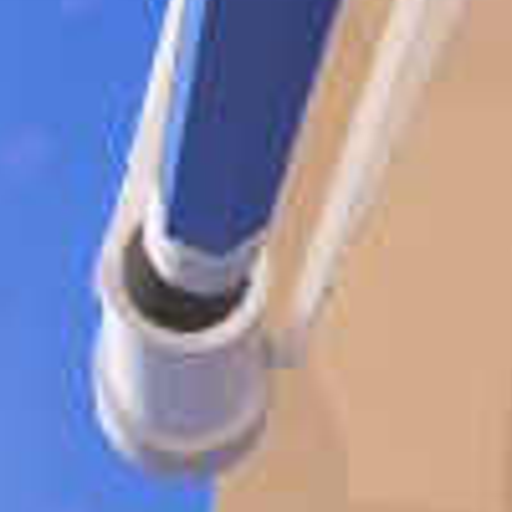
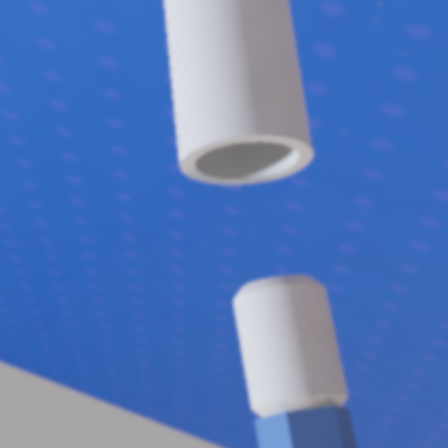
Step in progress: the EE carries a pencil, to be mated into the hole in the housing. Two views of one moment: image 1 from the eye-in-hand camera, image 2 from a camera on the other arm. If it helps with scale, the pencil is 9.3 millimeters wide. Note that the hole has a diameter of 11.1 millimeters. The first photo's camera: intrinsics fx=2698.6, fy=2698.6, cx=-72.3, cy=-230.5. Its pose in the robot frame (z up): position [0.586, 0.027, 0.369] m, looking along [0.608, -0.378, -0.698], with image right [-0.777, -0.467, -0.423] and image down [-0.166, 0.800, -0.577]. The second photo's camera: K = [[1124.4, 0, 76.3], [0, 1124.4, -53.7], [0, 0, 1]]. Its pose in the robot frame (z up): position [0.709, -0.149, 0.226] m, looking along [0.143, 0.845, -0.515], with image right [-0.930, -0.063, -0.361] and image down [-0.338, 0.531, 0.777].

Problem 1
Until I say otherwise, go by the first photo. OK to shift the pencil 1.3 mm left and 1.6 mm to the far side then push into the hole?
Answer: Not yet. Swing the pencil's back end 2.7° left and 3.7° to the far side, pivoting on its leading end. Then make that move, and push it straight in.
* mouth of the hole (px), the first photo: [185, 268]
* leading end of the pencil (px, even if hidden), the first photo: [202, 239]
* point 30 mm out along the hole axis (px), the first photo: [188, 148]
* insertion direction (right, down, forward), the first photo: [0.08, 0.46, 0.88]
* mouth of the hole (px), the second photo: [246, 161]
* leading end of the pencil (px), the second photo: [277, 284]
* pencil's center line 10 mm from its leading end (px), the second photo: [297, 387]
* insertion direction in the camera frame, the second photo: [-0.04, -0.85, 0.53]
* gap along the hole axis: 13.0 mm
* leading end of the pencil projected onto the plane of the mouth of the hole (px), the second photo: [261, 163]
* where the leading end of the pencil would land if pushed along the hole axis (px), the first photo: [201, 286]
